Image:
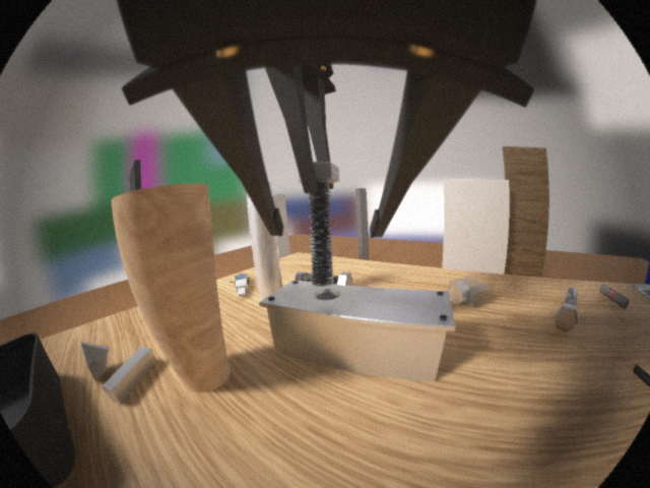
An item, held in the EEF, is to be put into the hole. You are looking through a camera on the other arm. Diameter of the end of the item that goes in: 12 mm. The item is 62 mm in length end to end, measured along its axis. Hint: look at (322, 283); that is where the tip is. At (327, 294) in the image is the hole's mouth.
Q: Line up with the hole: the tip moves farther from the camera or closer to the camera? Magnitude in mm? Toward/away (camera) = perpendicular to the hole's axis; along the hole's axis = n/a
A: Farther, 9.2 mm

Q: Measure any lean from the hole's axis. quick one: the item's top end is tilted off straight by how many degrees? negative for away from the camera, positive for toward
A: -7°

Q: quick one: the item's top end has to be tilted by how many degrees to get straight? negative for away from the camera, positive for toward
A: +7°

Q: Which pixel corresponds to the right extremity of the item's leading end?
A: (333, 283)

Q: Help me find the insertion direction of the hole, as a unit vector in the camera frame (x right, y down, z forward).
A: [0.07, 0.98, 0.20]

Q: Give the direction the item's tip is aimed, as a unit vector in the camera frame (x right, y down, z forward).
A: [0.04, 1.00, 0.09]

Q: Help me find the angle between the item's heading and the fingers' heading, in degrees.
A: 12°

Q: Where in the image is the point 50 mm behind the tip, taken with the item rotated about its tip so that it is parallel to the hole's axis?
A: (315, 187)
